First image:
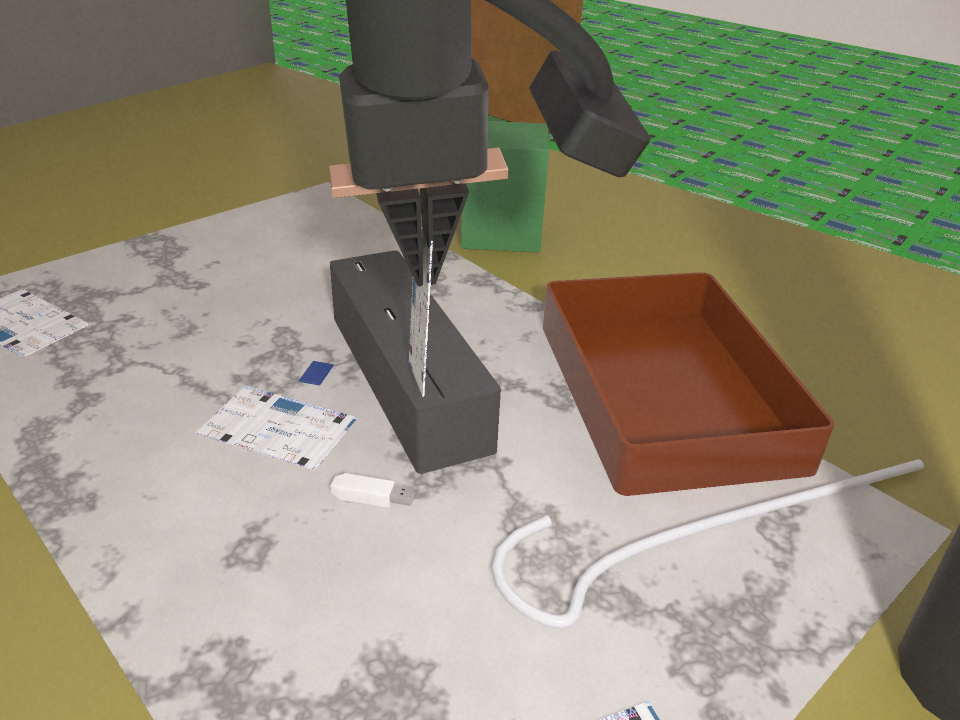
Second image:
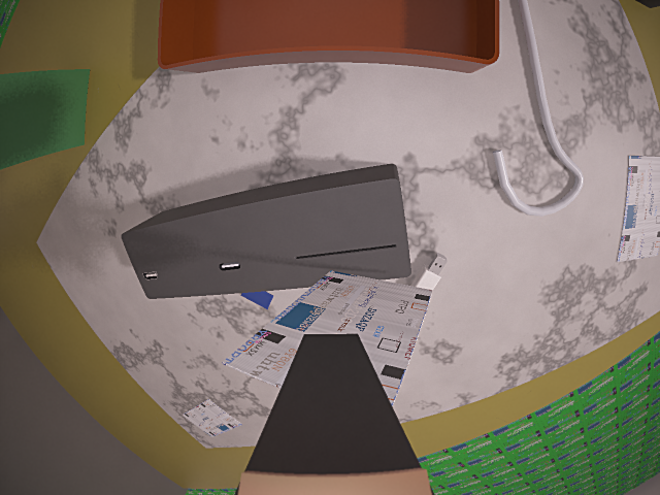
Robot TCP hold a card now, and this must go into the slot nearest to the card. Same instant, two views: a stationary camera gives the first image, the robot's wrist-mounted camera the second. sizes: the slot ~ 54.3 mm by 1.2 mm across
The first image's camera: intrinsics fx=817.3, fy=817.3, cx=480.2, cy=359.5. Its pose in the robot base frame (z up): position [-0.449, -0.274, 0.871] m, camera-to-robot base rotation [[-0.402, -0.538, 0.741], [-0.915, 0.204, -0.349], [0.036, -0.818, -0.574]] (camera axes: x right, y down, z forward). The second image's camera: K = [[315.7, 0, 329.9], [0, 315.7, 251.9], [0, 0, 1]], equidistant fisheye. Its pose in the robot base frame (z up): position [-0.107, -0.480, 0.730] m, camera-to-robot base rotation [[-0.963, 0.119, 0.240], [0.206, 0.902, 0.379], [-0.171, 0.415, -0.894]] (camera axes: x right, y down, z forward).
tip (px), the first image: (416, 378)
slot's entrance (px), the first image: (427, 371)
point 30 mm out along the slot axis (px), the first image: (427, 329)
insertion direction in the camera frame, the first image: [-0.04, 0.82, 0.57]
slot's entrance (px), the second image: (343, 252)
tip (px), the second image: (379, 280)
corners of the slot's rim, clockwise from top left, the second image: (297, 257), (393, 245), (393, 247), (297, 259)
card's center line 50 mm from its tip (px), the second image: (342, 331)
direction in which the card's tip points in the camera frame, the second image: [0.41, -0.30, 0.86]
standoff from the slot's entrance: 10 mm
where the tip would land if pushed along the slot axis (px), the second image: (380, 271)
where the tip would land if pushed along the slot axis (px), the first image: (416, 392)

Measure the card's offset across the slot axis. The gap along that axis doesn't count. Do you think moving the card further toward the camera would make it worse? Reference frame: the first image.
Yes

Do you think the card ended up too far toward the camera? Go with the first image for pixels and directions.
Yes

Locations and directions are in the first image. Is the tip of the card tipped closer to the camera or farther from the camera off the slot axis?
closer

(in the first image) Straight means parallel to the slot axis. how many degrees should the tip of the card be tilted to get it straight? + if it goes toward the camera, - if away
-15°

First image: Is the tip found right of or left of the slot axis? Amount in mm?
left, 7 mm

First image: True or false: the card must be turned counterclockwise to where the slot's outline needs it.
True

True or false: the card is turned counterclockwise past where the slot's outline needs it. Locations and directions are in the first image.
False

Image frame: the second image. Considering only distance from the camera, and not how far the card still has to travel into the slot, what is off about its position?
It is too far from the camera

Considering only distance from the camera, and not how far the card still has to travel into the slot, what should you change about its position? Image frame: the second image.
Move it closer to the camera

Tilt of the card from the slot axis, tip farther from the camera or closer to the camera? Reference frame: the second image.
farther

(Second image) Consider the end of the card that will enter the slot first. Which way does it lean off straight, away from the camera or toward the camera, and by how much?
Away from the camera, 4°
